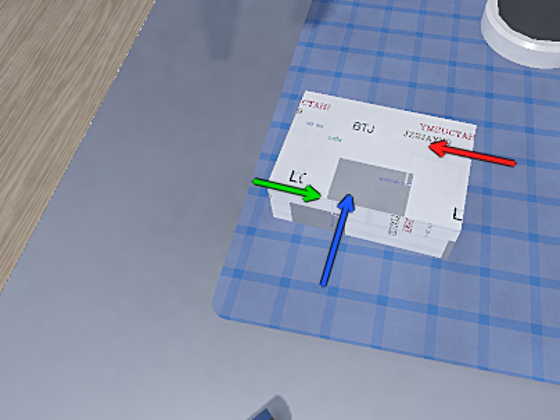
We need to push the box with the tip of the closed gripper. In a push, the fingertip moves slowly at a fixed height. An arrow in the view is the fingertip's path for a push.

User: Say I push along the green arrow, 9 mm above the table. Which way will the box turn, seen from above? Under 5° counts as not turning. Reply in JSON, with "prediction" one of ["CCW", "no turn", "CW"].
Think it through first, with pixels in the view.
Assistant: The push goes from (255, 181) to (317, 195).
In the view, it goes mostly right.
The center of mass is at (373, 171). Projected to the push's height, it's at (372, 180).
The push's line passes below the center of mass.
Pushing right, below the center of mass, turns it counterclockwise.
Answer: {"prediction": "CCW"}
